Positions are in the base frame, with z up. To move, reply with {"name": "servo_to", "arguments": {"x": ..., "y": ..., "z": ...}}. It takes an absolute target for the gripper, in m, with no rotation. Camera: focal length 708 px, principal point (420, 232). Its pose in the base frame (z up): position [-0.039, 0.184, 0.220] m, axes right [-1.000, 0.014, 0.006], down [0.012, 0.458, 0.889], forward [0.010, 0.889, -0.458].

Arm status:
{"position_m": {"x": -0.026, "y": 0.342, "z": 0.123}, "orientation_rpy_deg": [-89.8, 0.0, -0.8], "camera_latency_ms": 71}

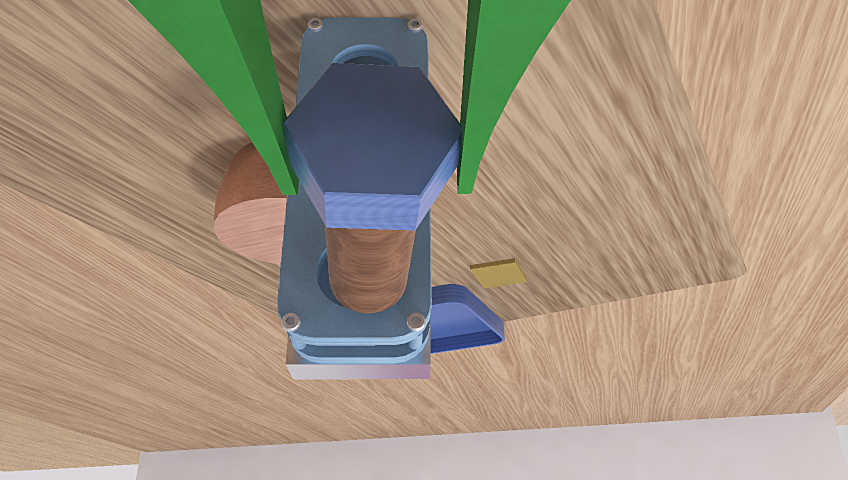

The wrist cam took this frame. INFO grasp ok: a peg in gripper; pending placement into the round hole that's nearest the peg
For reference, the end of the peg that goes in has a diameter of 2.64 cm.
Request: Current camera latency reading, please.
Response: 71 ms

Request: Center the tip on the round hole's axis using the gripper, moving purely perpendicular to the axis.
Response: {"name": "servo_to", "arguments": {"x": -0.022, "y": 0.342, "z": 0.119}}
